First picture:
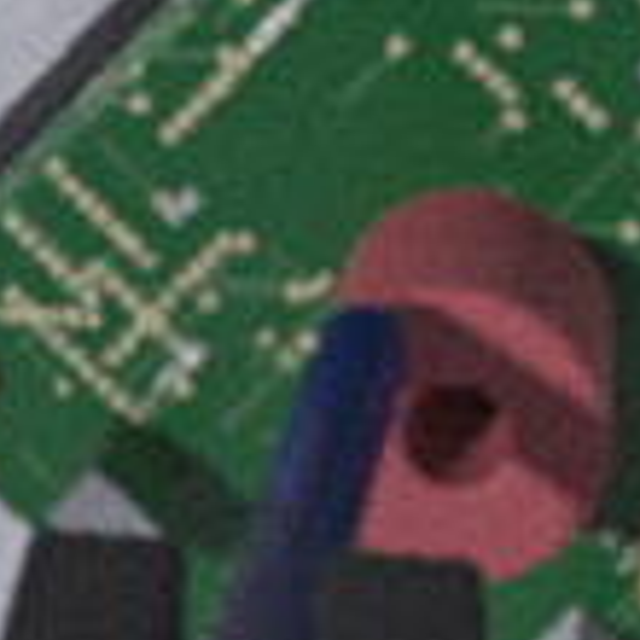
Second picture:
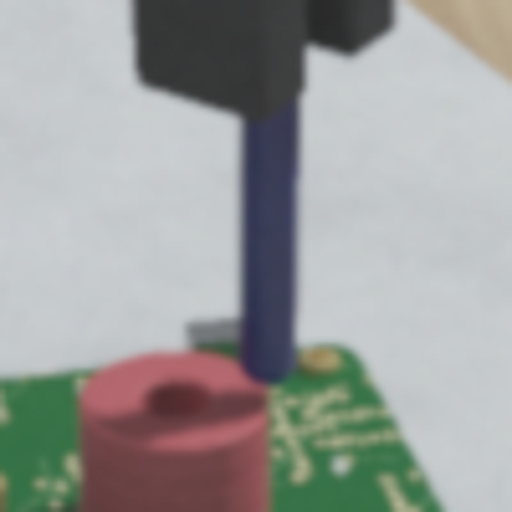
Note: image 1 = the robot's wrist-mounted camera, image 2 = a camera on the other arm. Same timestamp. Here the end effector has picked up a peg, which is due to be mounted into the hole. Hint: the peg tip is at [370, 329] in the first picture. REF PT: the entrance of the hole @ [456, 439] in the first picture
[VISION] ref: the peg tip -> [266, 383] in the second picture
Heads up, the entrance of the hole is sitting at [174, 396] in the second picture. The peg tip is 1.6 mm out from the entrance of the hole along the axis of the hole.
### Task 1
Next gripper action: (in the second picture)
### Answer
Swing the peg's back end 4° nearer to the camera, pivoting on its tip. Move the peg 9 mm to the left. Then slide it straight in.
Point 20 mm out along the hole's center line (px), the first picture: [427, 628]
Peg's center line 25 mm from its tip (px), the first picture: [289, 575]
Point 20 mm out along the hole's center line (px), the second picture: [174, 211]
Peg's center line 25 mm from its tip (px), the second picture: [270, 139]
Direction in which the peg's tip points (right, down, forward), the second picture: [0.04, 0.90, 0.43]
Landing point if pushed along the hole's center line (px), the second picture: [266, 397]
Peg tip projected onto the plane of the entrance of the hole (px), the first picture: [373, 318]
